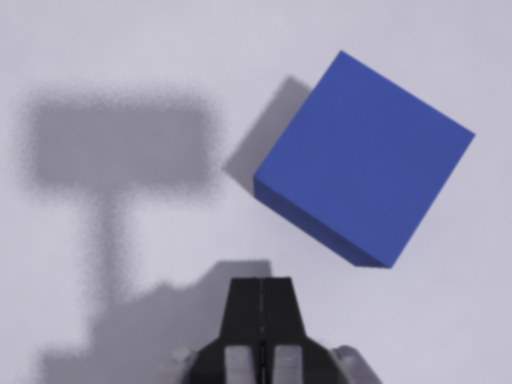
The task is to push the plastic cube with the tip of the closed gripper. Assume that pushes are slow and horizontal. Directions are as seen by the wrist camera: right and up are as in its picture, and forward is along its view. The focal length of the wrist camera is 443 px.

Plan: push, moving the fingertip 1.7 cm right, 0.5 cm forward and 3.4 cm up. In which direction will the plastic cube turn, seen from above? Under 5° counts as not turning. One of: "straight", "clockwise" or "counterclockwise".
clockwise
